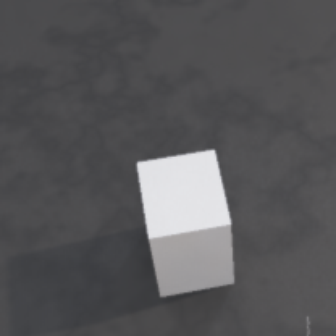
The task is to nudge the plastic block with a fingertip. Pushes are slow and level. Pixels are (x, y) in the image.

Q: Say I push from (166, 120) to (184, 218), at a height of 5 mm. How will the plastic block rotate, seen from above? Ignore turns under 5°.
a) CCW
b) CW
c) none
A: c
